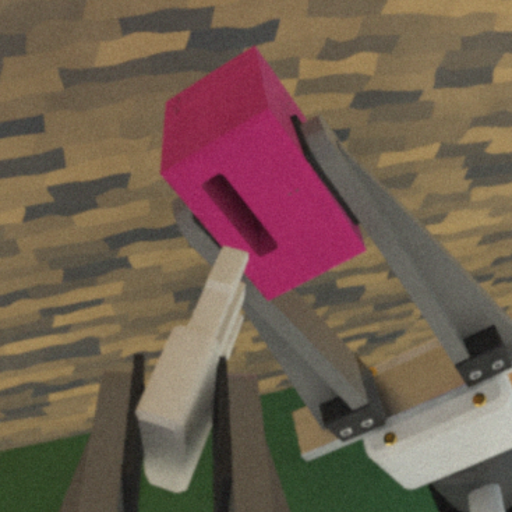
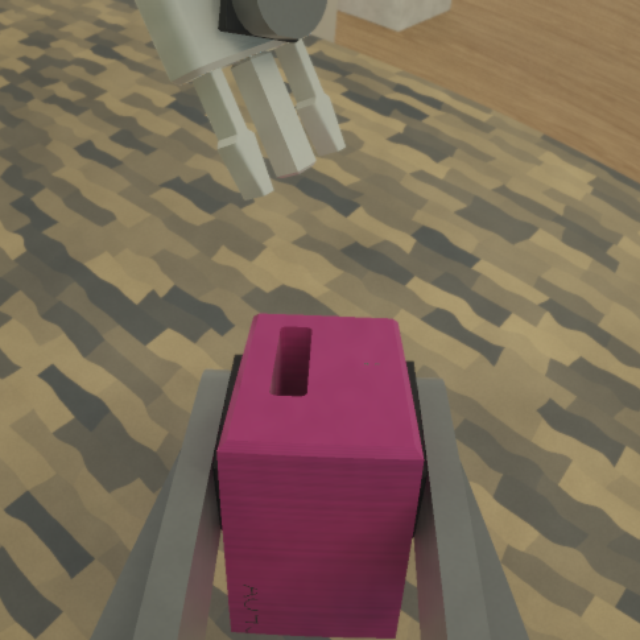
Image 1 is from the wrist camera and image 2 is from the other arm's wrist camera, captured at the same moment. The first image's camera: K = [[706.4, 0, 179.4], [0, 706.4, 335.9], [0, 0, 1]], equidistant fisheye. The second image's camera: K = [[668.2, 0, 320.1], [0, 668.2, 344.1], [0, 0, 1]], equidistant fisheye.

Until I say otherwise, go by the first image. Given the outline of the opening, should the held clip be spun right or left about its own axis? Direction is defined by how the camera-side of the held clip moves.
left
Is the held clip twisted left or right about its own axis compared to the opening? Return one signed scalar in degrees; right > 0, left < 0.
37
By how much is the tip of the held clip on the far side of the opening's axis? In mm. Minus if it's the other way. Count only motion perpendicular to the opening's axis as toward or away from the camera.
-4.7
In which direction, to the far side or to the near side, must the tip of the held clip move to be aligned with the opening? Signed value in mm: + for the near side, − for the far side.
-4.7
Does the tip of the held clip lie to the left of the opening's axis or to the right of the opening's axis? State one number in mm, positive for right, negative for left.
-2.7
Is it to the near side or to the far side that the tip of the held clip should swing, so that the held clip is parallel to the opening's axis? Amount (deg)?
far side, 11°
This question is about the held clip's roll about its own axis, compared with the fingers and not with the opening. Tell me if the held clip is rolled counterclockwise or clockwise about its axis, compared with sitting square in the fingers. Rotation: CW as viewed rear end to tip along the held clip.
counterclockwise
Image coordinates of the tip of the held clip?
(233, 285)
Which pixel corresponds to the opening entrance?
(241, 216)
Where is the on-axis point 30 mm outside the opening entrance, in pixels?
(249, 305)
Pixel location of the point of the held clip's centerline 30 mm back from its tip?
(175, 424)
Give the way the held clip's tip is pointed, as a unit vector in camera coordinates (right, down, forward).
[0.35, -0.78, 0.51]
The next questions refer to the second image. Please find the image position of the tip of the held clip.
(297, 171)
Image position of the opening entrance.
(292, 358)
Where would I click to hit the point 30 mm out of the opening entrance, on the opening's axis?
(295, 176)
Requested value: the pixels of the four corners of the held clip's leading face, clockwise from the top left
(243, 201), (325, 151), (346, 146), (264, 195)
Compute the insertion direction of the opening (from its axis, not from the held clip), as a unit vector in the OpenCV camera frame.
[-0.03, 0.89, 0.45]
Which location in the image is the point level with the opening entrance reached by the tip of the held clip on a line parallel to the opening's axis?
(294, 343)
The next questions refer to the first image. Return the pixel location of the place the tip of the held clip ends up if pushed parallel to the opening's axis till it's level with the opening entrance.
(227, 199)
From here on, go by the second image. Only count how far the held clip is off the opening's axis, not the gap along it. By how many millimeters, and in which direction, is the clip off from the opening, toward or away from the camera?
5.4 mm away from the camera
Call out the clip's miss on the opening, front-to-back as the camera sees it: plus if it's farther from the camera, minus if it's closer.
+5.4 mm
